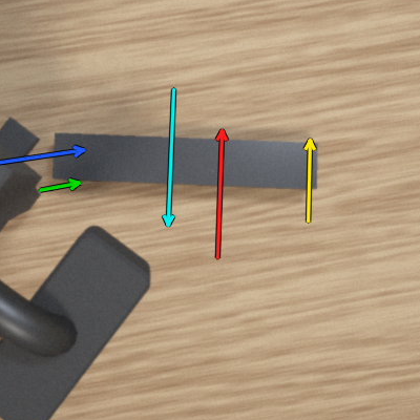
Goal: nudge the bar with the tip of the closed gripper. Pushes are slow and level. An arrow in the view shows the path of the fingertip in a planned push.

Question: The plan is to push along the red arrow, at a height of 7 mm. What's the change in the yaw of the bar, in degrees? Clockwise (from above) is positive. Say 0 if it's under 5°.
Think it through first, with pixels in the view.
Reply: The push goes from (217, 257) to (222, 131).
In the view, it goes mostly up.
The center of mass is at (185, 162).
The push's line passes right of the center of mass.
Pushing up, right of the center of mass, turns it counterclockwise.
Answer: -28
